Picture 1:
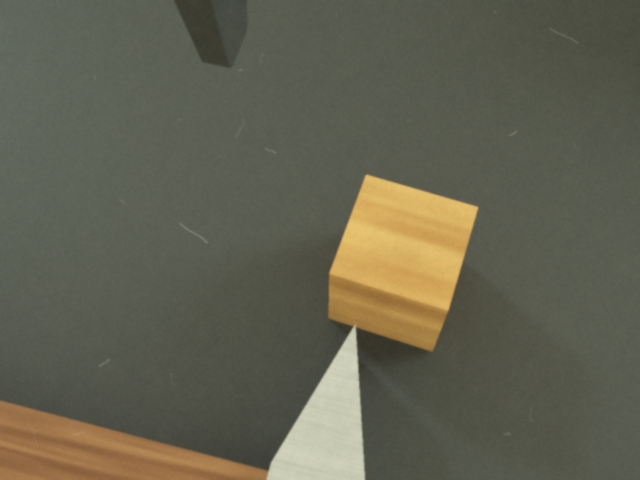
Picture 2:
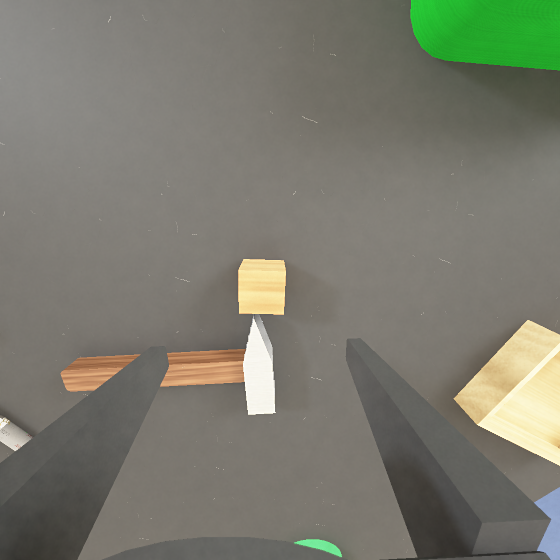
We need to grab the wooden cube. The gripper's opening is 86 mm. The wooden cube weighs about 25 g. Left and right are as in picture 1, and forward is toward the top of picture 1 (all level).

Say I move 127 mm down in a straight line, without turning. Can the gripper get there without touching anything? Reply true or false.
false
